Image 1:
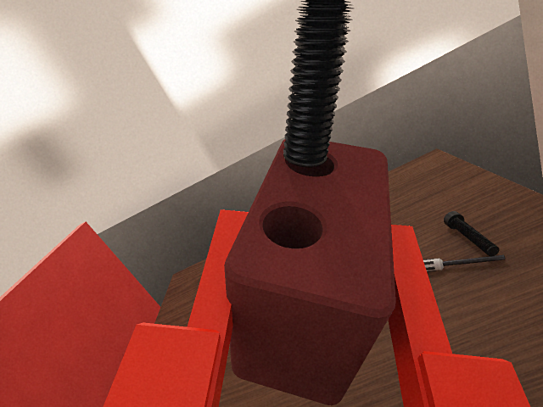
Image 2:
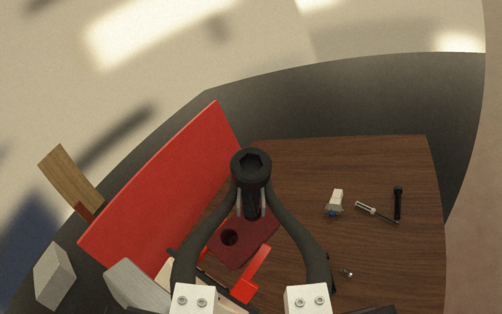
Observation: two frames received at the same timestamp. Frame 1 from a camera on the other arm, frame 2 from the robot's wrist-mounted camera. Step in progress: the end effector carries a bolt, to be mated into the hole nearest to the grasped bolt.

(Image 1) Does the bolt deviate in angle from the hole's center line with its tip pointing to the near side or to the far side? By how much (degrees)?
near side, 4.8°
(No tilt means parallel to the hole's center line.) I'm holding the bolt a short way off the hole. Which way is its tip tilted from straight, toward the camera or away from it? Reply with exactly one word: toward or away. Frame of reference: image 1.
toward
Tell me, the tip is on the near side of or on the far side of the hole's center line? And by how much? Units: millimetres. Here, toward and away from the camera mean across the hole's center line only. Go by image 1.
far side, 1 mm
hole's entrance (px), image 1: (311,161)
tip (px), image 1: (304,157)
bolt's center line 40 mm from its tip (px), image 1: (322,30)
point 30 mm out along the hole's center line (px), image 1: (325,74)
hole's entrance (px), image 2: (252,212)
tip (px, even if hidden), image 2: (250,210)
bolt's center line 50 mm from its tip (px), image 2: (250,190)
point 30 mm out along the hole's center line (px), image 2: (251,204)
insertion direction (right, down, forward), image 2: [0.05, 0.46, 0.89]
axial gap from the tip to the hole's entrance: 1 mm
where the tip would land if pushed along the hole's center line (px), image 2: (251,210)
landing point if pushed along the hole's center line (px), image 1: (304,159)
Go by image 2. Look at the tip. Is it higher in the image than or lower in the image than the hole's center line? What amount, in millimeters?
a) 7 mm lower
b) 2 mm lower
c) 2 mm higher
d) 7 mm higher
c
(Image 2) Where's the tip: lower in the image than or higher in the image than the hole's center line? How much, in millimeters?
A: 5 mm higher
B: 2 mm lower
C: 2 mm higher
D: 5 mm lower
C
